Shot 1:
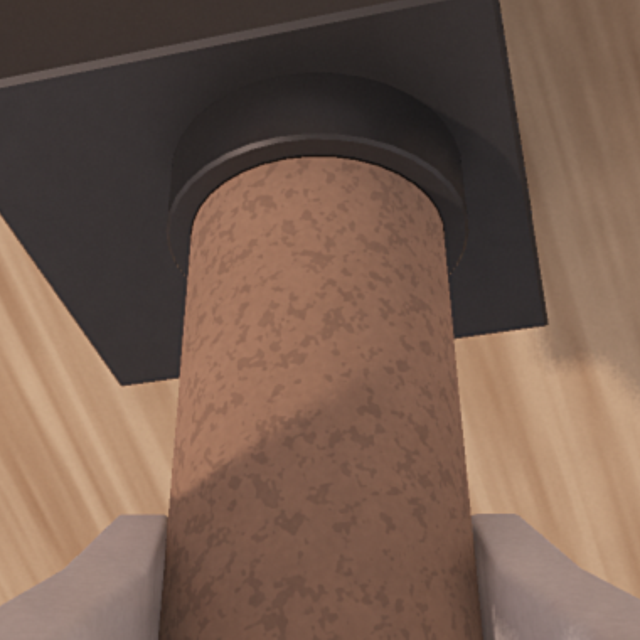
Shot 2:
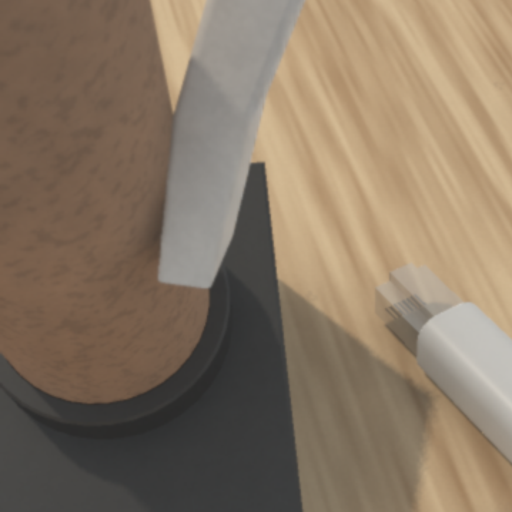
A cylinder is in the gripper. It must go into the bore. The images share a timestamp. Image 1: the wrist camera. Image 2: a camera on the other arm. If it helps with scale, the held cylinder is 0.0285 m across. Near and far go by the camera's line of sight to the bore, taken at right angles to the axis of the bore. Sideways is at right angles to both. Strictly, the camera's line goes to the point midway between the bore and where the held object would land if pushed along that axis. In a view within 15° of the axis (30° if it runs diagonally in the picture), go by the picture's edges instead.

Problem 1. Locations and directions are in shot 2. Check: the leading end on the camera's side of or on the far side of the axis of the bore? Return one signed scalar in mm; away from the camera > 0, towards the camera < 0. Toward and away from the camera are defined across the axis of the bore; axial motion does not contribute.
0
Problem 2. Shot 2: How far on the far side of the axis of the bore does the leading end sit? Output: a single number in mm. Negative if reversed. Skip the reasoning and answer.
0
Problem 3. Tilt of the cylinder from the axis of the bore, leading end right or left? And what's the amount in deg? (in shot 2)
0°
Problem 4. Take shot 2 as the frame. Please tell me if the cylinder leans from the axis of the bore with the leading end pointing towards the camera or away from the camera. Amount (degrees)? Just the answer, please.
0°
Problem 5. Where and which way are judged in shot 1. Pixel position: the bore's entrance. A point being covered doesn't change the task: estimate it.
(317, 242)
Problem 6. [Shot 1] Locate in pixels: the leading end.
(317, 243)
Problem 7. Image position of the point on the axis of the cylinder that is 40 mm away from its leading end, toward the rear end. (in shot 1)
(320, 583)
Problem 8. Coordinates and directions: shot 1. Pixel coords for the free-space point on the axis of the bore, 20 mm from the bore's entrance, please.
(319, 393)
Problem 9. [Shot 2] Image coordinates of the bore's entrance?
(102, 301)
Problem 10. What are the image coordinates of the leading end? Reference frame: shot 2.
(102, 300)
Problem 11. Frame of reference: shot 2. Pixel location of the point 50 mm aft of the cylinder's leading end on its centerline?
(24, 140)
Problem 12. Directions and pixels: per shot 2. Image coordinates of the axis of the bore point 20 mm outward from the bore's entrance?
(78, 250)
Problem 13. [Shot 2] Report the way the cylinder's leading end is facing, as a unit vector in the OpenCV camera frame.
[-0.14, 0.35, 0.93]
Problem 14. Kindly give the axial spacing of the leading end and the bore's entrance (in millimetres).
0 mm
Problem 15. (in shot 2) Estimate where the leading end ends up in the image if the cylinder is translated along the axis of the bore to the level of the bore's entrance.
(102, 301)
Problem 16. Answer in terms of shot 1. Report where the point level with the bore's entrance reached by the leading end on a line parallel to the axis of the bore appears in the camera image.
(317, 242)
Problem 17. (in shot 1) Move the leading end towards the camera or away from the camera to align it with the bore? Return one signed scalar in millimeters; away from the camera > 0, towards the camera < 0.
0
